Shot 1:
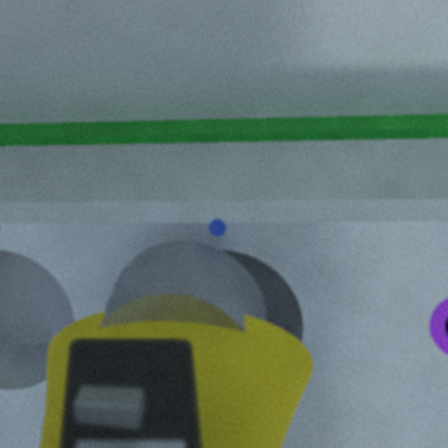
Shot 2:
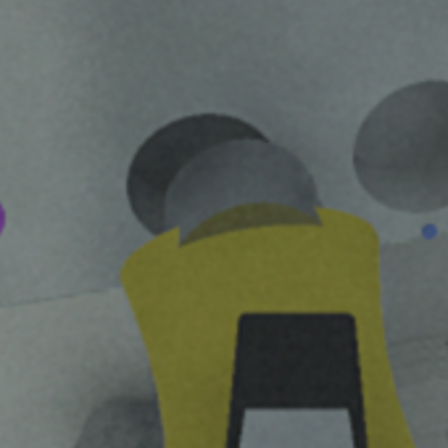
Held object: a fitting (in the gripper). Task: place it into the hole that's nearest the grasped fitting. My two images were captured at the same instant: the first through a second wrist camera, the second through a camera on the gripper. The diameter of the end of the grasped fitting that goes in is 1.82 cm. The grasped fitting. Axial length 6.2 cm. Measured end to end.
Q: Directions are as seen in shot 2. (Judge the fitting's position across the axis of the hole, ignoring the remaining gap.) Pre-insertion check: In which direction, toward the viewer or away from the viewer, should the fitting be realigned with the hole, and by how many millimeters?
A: Toward the viewer, 2.6 mm
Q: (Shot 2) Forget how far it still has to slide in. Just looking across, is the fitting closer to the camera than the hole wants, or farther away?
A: farther away
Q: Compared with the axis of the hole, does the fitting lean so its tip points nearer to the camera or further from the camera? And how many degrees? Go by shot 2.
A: 0.1° nearer
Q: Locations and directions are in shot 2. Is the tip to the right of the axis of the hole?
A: Yes
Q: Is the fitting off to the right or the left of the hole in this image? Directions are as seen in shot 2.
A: The right
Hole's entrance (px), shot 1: [223, 323]
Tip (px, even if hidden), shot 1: [188, 311]
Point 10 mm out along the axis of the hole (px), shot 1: [216, 369]
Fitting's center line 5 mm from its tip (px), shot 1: [183, 332]
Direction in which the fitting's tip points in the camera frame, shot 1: [0.17, -0.17, 0.97]
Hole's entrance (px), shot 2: [204, 182]
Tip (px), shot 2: [240, 203]
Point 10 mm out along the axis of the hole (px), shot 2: [211, 231]
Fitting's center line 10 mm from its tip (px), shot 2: [250, 254]
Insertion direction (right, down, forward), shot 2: [-0.16, -0.34, 0.93]
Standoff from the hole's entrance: 1.8 mm
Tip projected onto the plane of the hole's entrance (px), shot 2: [238, 194]
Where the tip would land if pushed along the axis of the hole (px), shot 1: [190, 304]
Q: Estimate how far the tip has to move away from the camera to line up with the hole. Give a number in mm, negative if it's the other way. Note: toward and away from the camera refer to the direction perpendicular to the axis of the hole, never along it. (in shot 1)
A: +1.4
